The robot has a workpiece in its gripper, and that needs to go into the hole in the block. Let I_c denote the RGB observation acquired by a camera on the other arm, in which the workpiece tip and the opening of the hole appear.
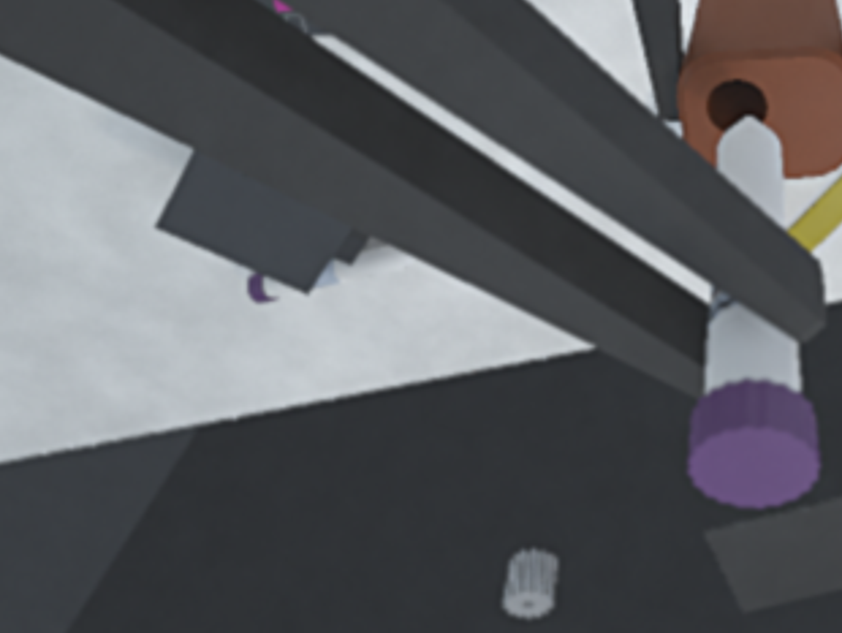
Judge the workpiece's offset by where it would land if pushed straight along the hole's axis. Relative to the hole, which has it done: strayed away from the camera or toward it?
away
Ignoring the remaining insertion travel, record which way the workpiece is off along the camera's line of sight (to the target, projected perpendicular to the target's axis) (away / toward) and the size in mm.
Away, 2 mm
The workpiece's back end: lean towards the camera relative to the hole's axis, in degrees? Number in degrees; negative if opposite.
-1
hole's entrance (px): (737, 107)
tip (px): (749, 123)
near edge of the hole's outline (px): (738, 79)
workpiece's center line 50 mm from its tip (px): (752, 344)
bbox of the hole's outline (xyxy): [706, 79, 768, 134]
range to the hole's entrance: 12.5 cm
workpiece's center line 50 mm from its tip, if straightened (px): (738, 337)
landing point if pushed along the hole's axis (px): (749, 116)
